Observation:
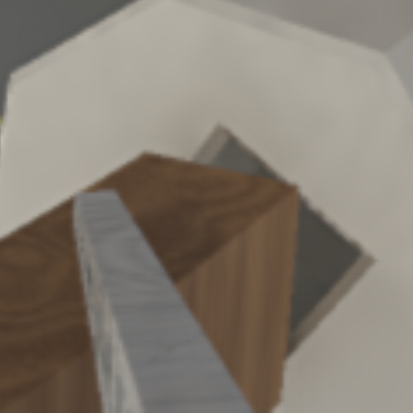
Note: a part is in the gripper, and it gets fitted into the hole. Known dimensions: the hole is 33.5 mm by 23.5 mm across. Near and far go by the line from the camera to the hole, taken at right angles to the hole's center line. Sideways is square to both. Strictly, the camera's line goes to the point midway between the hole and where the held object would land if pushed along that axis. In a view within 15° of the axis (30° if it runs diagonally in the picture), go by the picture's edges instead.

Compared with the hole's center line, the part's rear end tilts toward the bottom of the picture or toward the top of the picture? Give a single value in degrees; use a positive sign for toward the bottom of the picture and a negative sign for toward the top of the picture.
0.0
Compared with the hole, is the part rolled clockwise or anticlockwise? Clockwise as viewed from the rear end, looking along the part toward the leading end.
Anticlockwise
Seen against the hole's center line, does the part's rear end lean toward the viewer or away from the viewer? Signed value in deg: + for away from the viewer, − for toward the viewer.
0.0
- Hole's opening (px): [221, 282]
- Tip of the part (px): [215, 277]
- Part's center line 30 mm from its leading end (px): [93, 372]
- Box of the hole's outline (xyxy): [99, 142, 357, 410]
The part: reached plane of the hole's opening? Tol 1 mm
Yes
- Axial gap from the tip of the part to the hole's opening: 0.2 mm
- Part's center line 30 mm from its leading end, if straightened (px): [93, 372]
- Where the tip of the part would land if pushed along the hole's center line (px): [216, 276]
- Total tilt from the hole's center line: 0.0°
